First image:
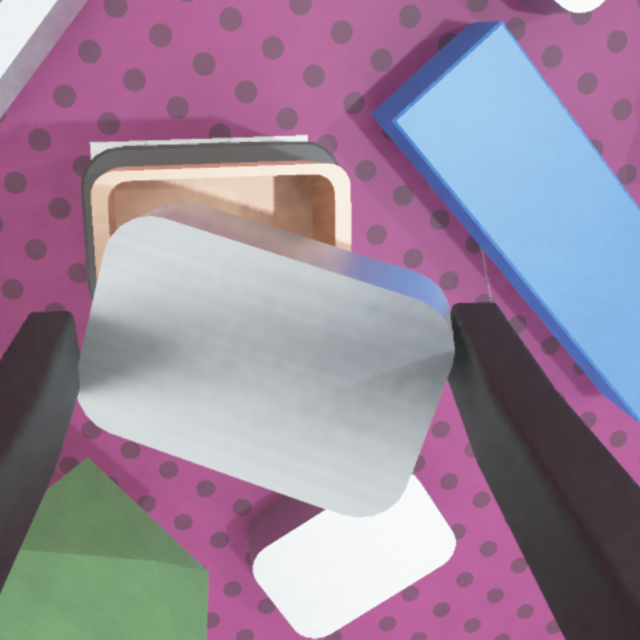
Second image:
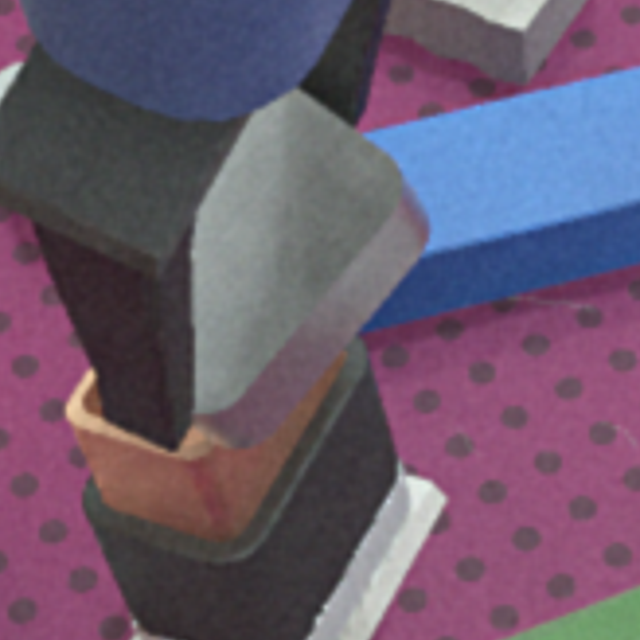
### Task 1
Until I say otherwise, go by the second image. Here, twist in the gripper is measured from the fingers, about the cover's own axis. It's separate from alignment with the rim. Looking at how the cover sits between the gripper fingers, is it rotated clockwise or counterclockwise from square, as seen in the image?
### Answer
Clockwise
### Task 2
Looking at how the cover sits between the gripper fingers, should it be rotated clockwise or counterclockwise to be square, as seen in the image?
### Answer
Counterclockwise
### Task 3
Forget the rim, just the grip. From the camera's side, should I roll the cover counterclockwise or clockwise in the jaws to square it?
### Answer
counterclockwise
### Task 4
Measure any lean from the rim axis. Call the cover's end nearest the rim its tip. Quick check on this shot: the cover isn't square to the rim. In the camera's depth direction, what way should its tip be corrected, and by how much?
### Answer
Toward the camera, 14.6°
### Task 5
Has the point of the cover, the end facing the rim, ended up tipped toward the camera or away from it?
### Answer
Away from it
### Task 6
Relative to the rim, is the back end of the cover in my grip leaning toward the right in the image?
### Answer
No
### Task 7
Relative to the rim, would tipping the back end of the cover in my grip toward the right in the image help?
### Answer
Yes
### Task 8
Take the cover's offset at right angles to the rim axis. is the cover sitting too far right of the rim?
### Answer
yes
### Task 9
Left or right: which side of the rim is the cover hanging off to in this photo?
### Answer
right
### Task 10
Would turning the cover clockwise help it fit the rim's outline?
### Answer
No.
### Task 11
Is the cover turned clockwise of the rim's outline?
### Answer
Yes.
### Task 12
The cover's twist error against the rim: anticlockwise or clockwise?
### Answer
The twist error is clockwise.
